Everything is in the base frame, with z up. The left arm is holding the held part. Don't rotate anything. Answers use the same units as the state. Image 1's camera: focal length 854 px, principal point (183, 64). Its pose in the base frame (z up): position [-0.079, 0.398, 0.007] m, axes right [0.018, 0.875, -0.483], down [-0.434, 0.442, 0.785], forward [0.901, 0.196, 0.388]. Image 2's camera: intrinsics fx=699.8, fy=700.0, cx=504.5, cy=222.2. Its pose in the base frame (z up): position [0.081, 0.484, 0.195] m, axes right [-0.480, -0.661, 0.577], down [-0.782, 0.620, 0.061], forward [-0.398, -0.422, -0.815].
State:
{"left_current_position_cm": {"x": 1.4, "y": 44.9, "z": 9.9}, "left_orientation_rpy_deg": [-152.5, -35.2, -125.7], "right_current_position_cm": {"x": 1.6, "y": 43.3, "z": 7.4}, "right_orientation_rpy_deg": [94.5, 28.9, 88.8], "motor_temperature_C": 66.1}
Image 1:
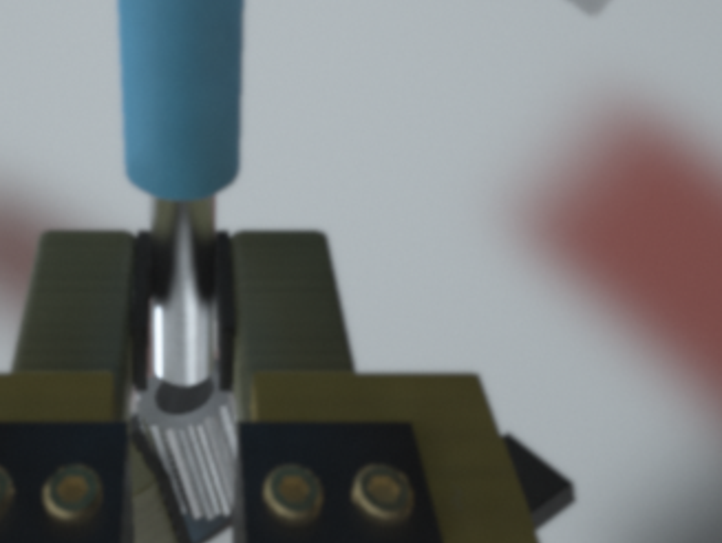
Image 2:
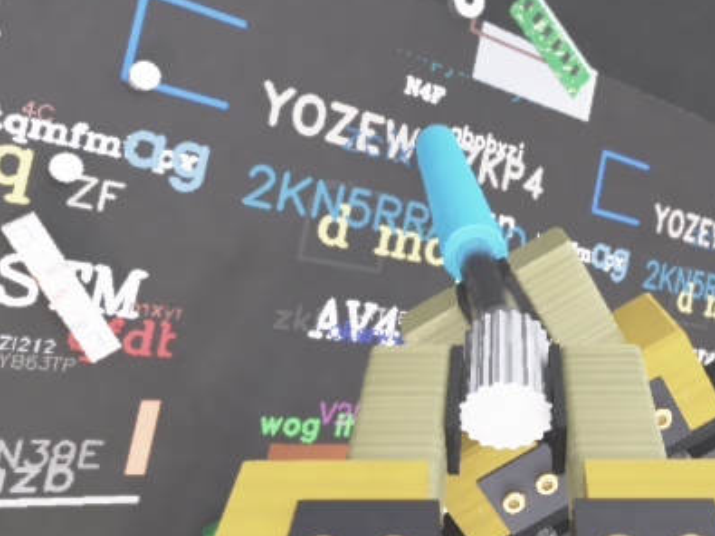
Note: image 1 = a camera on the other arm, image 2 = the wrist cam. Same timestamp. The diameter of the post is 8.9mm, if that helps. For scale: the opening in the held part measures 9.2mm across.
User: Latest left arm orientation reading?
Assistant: [-152.5, -35.2, -125.7]
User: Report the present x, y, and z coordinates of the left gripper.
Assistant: {"x": 1.4, "y": 44.9, "z": 9.9}
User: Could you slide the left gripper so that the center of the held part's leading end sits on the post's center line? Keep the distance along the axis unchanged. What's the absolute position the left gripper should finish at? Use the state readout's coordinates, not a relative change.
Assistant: {"x": 1.4, "y": 44.9, "z": 9.9}
